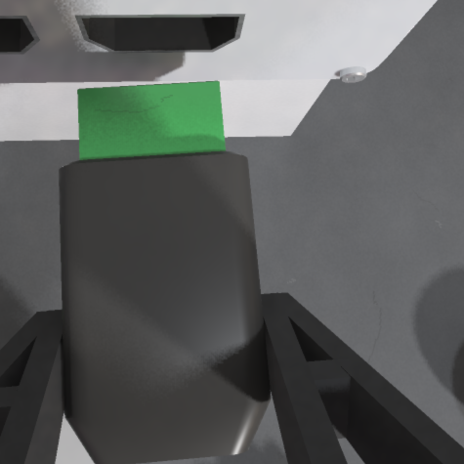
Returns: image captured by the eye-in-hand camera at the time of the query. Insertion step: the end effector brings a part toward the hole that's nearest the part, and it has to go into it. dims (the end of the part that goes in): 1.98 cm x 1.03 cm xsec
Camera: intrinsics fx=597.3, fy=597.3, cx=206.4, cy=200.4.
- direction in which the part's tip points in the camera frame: [-0.08, -0.97, 0.22]

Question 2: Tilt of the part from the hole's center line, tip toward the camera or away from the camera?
away

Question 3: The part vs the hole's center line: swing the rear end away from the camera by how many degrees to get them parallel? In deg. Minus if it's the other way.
4
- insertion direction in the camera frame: [-0.03, -0.99, 0.15]

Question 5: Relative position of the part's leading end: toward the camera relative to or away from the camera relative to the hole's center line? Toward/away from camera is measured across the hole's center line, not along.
away

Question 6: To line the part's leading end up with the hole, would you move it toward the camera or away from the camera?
toward
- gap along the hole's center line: 7 mm
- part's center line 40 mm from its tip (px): [168, 378]
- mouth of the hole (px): [162, 34]
